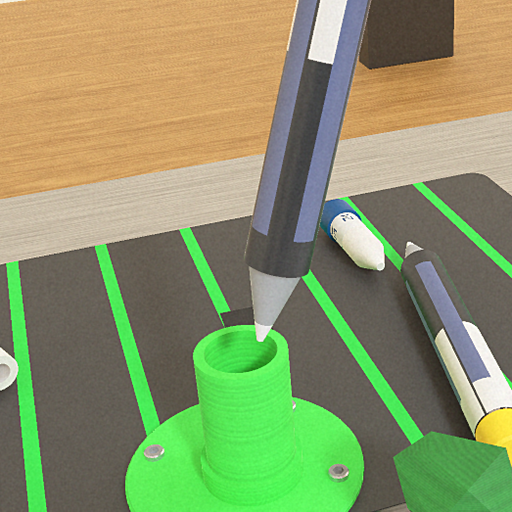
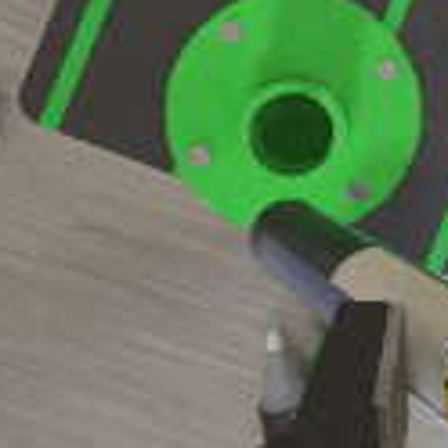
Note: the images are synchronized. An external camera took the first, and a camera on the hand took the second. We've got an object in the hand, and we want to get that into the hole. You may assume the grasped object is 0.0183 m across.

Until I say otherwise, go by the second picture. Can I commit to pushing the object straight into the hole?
Not yet. Tilt the object's tail end 18 deg left and 3 deg up in the image, pivoting on its leading end. Shift the object 7 mm right and 20 mm up in the image. Then slide it straight in.
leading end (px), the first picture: [259, 340]
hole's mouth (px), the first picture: [240, 351]
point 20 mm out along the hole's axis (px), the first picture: [234, 295]
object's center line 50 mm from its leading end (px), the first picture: [296, 171]
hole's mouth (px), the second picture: [291, 134]
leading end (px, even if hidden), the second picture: [263, 219]
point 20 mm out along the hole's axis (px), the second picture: [289, 139]
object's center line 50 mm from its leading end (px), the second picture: [323, 260]
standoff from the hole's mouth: 17 mm
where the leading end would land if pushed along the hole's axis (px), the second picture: [267, 210]
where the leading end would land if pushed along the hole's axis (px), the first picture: [264, 389]
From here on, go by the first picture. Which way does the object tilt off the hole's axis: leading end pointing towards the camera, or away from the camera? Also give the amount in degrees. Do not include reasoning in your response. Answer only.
towards, 8 deg
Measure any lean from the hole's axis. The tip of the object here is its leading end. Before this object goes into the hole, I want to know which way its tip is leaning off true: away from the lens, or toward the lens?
Toward the lens
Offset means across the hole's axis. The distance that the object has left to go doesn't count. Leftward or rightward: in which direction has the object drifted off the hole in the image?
Rightward
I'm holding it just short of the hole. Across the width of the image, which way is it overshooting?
To the right.
